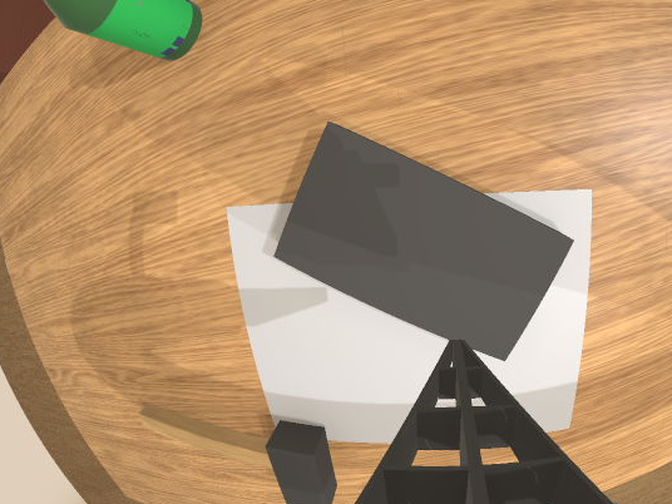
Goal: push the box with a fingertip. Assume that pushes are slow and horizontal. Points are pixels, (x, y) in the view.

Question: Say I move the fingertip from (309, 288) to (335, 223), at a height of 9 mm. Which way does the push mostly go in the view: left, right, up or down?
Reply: up

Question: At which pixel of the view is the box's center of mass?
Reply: (421, 246)

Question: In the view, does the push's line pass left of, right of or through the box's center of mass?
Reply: Left of it

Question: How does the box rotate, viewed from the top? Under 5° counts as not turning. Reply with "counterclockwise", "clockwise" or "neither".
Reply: clockwise
